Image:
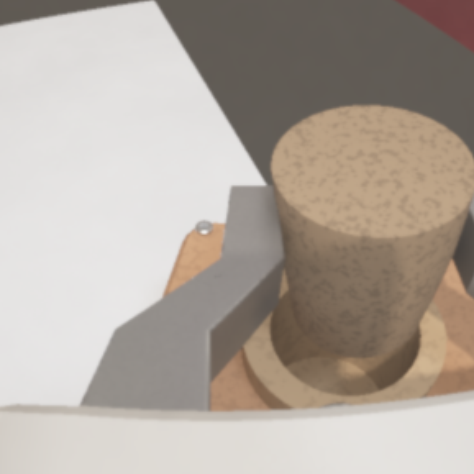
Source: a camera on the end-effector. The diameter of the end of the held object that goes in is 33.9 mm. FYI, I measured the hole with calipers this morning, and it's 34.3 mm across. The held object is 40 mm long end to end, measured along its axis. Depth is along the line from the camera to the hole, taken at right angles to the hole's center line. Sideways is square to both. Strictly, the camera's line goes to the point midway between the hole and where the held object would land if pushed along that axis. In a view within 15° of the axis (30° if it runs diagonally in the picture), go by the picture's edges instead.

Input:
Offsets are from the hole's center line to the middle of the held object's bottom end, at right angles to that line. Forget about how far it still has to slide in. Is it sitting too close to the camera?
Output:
No

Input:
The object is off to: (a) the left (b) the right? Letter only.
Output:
b

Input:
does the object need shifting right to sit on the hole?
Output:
no

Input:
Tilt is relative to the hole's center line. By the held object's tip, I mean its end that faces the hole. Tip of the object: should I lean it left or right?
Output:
Left.

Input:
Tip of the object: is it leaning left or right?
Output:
Right.

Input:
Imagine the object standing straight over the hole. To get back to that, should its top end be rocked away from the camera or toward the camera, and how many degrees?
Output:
Away from the camera, 2 degrees.

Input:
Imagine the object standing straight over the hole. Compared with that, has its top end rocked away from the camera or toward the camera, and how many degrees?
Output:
Toward the camera, 2 degrees.
